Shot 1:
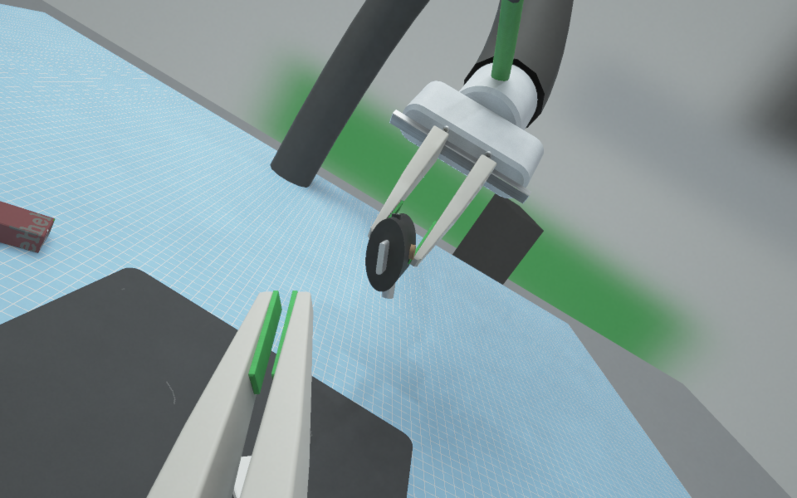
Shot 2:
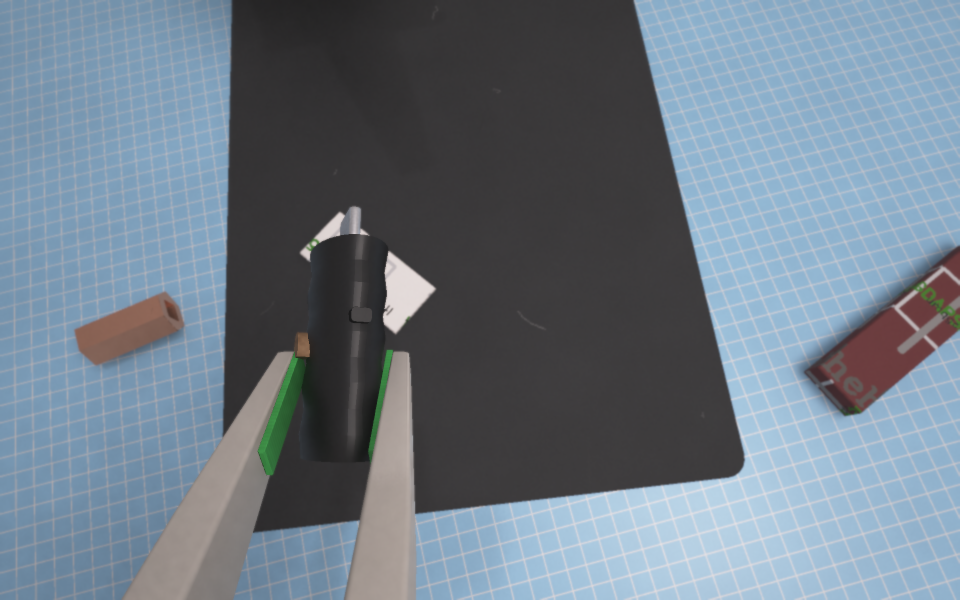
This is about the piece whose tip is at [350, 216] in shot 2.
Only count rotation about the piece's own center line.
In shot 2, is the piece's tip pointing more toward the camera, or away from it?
Away
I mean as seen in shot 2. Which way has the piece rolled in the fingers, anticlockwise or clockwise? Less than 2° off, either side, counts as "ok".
Clockwise
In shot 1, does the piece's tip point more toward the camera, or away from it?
Toward
